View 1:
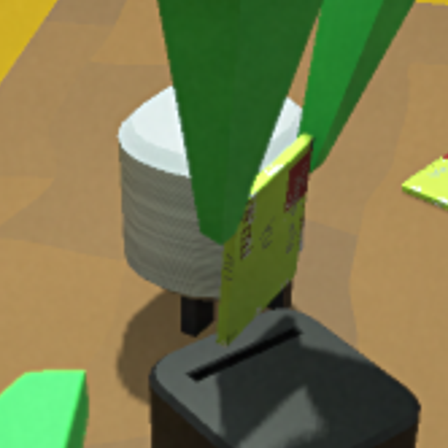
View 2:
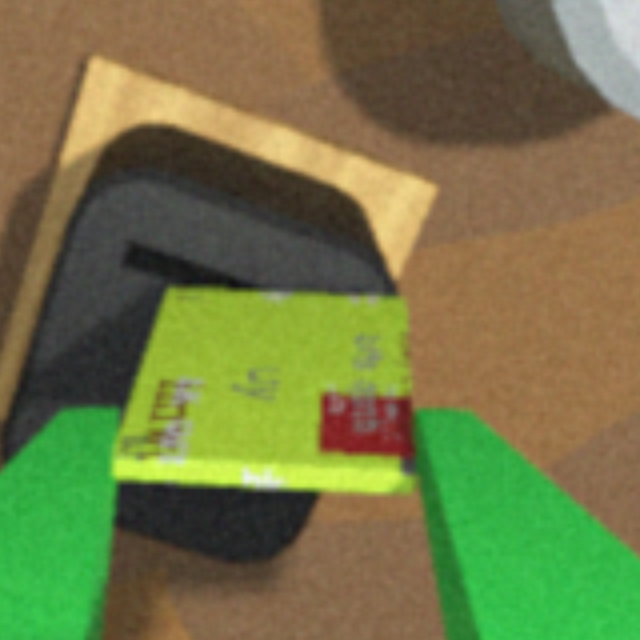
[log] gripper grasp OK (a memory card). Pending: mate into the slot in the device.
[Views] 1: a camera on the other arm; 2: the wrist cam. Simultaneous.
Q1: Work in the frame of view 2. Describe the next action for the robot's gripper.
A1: Tilt the memory card's tail end 6° right and 7° closer to the camera, pivoting on its leading end. Turn it 20° clockwise, as seen from its tail end. Move the memory card 5.3 mm left and 0.6 mm farther from the camera. Then guide it straight in.
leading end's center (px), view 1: [257, 308]
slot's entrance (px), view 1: [246, 352]
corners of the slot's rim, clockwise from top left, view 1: [188, 373], [293, 326], [301, 332], [196, 380]
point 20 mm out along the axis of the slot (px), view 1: [248, 261]
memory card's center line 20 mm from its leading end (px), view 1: [266, 225]
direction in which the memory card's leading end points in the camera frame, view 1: [-0.10, 0.65, 0.75]
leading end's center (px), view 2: [286, 301]
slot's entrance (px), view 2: [234, 292]
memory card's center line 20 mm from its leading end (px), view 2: [272, 400]
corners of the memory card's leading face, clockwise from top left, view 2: [168, 287], [406, 297], [404, 316], [169, 306]
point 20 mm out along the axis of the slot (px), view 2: [235, 359]
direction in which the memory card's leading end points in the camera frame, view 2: [0.11, -0.54, 0.83]
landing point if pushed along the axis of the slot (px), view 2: [283, 283]
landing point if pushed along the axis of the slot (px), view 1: [256, 336]

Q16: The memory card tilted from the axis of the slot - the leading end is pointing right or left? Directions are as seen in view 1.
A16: left

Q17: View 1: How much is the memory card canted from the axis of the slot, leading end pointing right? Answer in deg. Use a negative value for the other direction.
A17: -3
